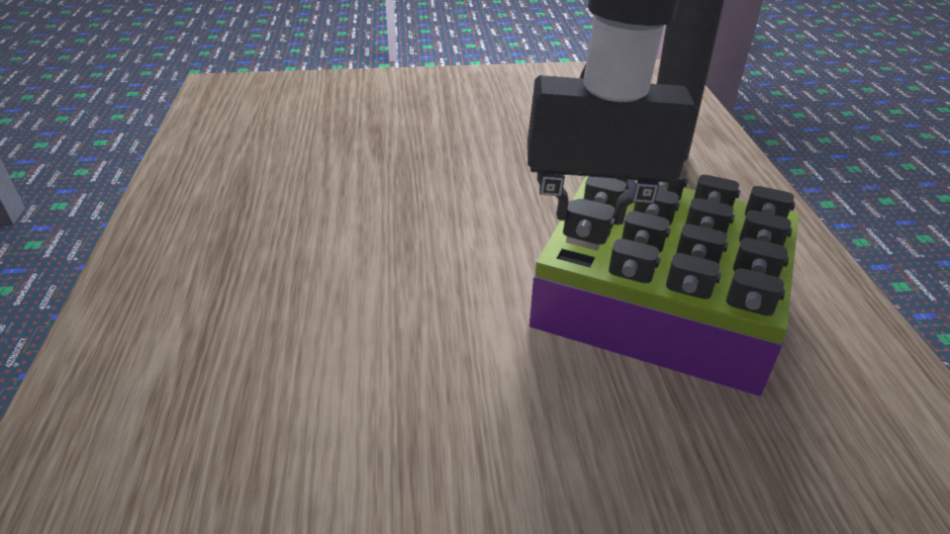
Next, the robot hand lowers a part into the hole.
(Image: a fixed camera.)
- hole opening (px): (575, 257)
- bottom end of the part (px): (583, 242)
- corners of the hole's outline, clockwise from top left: (561, 248), (595, 257), (590, 267), (555, 258)
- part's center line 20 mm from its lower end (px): (587, 222)
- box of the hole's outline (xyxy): [555, 248, 595, 267]
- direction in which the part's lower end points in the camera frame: [-0.06, 0.78, 0.62]
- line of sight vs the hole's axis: 52°
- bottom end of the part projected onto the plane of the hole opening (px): (580, 261)
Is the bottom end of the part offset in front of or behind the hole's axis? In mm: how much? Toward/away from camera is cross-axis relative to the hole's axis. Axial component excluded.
4 mm in front
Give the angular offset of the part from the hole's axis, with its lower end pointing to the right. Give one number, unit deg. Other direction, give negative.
-3
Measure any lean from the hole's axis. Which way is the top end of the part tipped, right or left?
It's tipped right.
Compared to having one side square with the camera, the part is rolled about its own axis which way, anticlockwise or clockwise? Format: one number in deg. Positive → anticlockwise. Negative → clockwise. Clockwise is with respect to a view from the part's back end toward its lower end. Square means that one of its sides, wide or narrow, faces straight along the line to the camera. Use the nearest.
-7
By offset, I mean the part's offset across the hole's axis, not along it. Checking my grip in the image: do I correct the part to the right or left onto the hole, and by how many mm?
Left, 5 mm
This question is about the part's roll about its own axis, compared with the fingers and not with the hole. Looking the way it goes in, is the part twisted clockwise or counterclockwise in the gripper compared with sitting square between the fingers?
It's twisted clockwise in the gripper.
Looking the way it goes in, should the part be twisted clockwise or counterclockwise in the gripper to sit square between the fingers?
It should be twisted counterclockwise in the gripper.
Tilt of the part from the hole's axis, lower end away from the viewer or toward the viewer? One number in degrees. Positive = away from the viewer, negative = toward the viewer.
-2
